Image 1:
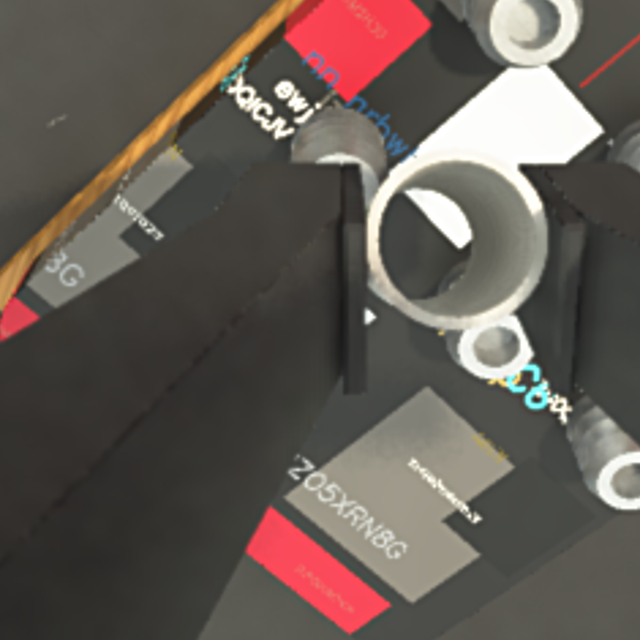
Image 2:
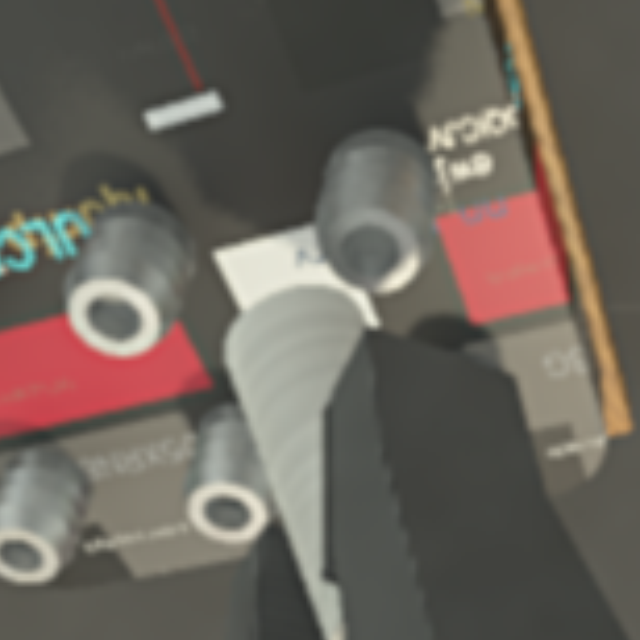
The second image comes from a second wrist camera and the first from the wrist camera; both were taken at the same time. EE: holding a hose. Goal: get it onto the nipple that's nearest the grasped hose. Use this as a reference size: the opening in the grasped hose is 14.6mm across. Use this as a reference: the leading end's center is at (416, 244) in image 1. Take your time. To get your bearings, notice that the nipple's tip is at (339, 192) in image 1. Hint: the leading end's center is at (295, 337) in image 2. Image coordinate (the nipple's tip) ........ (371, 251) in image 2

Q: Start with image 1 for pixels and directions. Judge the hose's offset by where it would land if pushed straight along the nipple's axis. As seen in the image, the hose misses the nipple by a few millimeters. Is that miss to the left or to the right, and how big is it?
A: To the right, 9 mm
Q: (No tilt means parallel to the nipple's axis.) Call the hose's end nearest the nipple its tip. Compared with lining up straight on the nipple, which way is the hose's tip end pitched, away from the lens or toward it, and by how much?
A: Away from the lens, 26°
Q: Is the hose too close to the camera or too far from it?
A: Too far
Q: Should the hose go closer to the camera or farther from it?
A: Closer
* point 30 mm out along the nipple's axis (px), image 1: (344, 295)
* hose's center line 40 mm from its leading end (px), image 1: (456, 238)
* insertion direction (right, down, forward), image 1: [-0.01, -0.42, 0.91]
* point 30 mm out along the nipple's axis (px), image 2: (342, 415)
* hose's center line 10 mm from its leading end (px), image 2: (320, 400)
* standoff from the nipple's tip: 7 mm
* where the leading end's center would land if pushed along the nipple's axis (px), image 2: (303, 301)
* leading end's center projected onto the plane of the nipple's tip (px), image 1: (412, 222)
